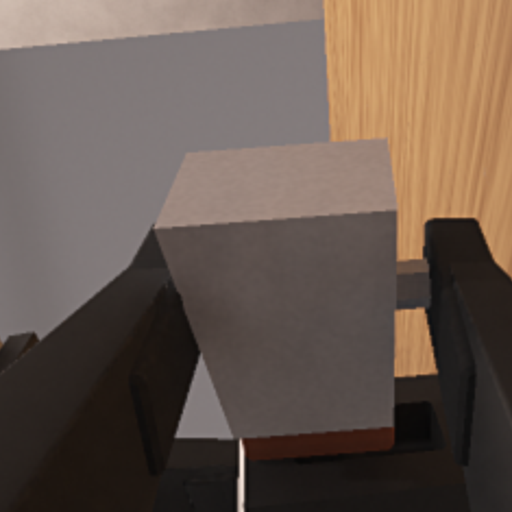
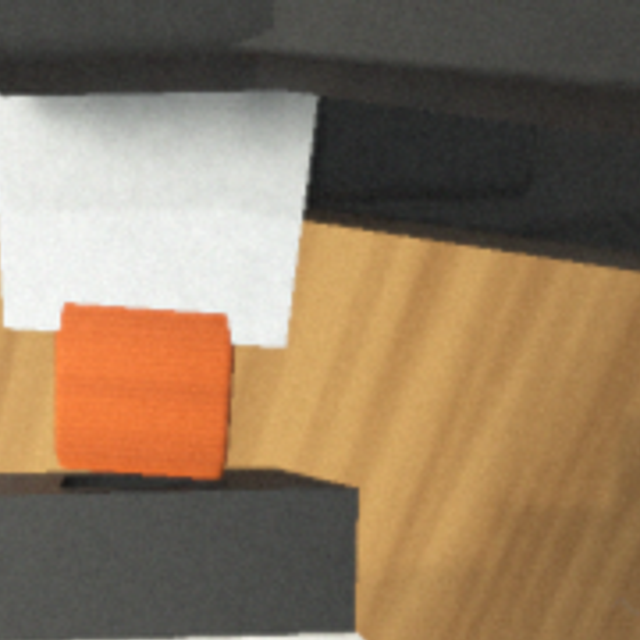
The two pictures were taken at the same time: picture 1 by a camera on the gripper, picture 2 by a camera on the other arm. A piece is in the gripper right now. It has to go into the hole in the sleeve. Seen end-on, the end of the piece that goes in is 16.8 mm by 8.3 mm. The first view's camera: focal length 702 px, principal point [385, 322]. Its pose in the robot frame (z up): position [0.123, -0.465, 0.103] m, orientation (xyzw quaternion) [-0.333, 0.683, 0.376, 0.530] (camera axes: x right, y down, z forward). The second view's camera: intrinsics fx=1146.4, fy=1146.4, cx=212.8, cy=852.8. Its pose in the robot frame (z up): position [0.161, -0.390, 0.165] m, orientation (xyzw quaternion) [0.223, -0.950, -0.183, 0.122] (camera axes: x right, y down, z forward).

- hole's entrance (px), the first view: [367, 431]
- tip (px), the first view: [321, 429]
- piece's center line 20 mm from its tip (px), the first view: [299, 286]
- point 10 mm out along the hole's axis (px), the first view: [366, 361]
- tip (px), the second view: [151, 457]
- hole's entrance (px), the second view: [139, 479]
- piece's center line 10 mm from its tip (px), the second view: [160, 252]
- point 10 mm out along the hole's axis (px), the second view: [132, 293]
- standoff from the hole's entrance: 1.4 mm
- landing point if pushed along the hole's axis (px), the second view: [152, 483]
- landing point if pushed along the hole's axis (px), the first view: [321, 438]

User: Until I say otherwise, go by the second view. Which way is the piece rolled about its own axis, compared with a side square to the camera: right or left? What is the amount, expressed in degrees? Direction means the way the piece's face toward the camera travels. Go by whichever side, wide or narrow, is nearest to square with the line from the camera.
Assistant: 4° left

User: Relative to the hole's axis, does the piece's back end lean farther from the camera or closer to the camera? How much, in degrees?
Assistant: 4° closer

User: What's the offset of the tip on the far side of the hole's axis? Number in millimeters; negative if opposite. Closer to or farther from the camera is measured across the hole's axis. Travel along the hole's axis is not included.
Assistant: -5.4

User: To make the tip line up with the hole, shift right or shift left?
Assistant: left

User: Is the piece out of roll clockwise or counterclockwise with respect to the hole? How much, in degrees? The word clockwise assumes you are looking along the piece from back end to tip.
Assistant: 6° clockwise

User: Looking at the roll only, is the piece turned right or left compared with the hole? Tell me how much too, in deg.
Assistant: 6° left

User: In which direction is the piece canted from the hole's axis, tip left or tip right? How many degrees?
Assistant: 4° left

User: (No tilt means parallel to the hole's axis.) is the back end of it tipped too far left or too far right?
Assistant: right

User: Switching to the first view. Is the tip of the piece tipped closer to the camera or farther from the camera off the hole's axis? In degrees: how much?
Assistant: 5° farther

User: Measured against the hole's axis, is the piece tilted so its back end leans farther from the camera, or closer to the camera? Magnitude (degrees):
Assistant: 5° closer
